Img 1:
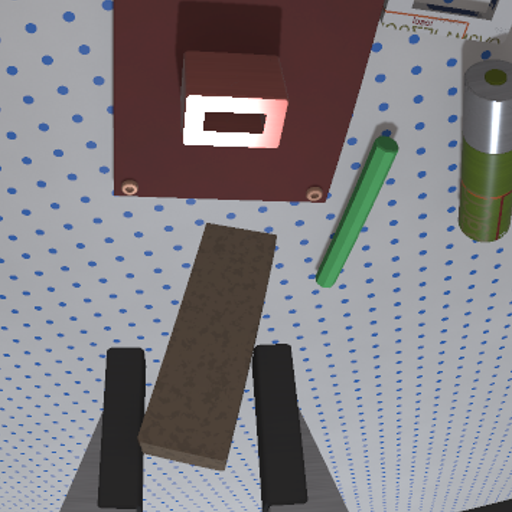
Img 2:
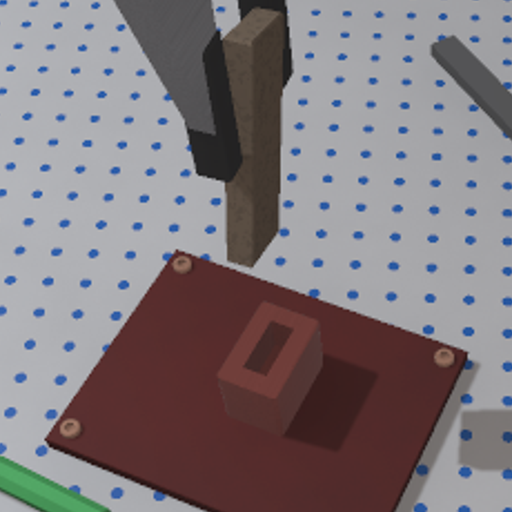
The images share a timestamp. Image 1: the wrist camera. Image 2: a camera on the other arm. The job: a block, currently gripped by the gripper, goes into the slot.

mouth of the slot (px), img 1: (234, 122)
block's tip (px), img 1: (241, 236)
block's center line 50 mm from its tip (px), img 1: (187, 433)
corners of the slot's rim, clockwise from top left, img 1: (204, 111), (266, 114), (263, 133), (202, 131)
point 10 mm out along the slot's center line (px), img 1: (237, 147)
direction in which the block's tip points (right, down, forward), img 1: [0.27, -0.66, 0.70]
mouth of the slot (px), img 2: (268, 347)
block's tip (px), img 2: (253, 247)
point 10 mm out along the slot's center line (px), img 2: (264, 326)
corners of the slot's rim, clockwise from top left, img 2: (271, 320), (294, 328), (266, 376), (242, 367)
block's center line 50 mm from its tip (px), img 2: (253, 47)
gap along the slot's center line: 40.5 mm
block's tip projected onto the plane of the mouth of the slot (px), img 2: (270, 344)
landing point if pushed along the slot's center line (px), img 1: (229, 122)
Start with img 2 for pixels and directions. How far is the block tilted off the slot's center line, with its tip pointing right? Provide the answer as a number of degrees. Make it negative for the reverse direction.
-8
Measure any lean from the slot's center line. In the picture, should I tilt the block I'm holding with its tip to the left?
No
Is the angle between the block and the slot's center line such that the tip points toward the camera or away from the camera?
toward
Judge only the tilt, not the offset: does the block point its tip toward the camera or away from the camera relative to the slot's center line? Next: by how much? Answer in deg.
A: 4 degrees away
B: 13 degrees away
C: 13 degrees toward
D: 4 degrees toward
C
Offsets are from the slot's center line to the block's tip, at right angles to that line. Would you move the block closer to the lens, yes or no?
Yes
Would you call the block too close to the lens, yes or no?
No
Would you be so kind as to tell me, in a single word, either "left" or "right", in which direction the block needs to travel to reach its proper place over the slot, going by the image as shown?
left
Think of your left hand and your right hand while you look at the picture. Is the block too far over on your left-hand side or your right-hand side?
It's too far over on the right-hand side.
